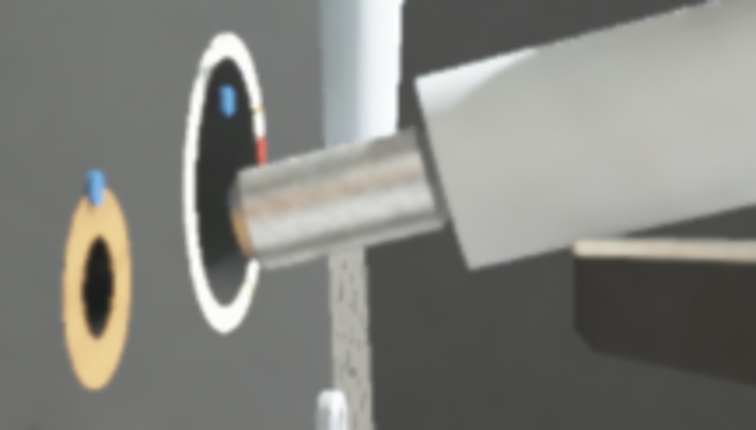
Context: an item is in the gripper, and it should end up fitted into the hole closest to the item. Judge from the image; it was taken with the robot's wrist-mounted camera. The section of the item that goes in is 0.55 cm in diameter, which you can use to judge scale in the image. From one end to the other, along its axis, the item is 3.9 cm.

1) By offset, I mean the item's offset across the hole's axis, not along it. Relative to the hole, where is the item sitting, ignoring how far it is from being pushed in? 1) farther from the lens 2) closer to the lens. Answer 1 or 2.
2
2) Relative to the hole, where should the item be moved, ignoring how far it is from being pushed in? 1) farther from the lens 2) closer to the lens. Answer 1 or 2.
1
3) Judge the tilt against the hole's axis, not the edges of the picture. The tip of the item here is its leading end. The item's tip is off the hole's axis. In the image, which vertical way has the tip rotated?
Down
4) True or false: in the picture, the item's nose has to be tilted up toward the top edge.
True
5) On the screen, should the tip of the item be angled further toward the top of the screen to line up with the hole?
Yes
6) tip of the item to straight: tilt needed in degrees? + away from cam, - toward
+5.6°
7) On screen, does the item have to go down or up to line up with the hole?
Down
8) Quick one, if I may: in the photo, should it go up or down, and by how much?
Down, 3.8 mm
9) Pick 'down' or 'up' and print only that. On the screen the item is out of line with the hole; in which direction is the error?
up
